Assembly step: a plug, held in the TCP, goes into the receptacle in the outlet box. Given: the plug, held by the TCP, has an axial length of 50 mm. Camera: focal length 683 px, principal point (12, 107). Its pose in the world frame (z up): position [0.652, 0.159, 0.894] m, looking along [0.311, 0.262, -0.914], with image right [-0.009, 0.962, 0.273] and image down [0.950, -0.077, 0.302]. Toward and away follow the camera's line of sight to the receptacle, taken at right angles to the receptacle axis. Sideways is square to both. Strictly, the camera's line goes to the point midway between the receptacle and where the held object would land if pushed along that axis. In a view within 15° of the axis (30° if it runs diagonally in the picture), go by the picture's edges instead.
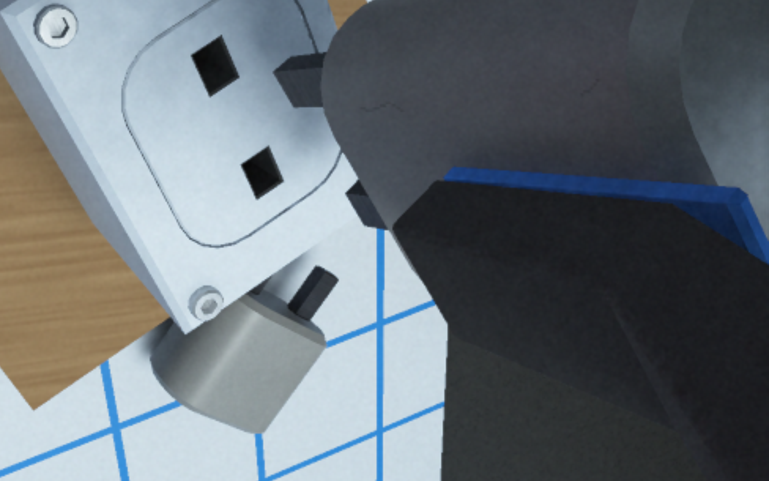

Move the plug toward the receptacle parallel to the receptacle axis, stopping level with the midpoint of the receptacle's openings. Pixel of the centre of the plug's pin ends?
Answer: (279, 119)
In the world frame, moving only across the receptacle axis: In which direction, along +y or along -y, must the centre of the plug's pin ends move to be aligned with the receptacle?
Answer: -y
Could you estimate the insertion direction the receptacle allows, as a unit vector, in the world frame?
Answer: [0.00, 0.00, -1.00]
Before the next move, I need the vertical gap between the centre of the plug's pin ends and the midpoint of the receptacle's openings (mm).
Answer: 10.8
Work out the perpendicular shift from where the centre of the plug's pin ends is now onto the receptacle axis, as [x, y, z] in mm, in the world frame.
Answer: [-0.2, -7.4, 0.0]
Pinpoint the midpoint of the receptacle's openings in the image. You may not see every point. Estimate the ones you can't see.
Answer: (240, 122)
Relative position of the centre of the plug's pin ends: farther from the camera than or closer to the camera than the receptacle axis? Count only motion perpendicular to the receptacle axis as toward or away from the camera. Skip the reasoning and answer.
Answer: farther
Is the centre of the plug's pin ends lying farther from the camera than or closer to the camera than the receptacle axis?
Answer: farther
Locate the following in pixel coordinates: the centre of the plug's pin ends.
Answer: (325, 142)
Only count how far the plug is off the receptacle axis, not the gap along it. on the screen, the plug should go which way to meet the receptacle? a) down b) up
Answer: a
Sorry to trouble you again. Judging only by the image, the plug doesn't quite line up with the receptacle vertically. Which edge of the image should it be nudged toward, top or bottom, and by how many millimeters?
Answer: Bottom, 3.3 mm
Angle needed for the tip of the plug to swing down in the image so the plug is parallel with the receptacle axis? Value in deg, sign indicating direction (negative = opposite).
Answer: -18
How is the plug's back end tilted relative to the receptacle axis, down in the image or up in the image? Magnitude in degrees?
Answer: 18° up
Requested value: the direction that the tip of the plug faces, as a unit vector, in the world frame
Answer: [0.31, -0.06, -0.95]
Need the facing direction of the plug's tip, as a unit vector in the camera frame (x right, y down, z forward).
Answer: [-0.32, 0.01, 0.95]
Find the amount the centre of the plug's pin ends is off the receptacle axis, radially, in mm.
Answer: 7.4
